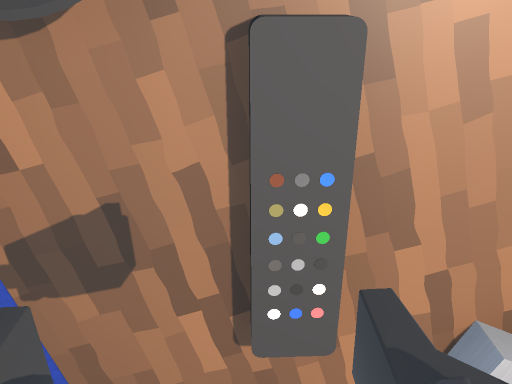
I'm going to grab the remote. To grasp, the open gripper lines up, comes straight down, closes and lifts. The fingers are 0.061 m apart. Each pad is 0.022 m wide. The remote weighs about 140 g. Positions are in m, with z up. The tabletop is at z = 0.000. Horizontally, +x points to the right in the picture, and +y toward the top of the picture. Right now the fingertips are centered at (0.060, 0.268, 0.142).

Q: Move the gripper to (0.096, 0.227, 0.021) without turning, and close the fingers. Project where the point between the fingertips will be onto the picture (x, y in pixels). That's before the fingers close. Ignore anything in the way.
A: (296, 224)

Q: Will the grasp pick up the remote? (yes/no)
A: no
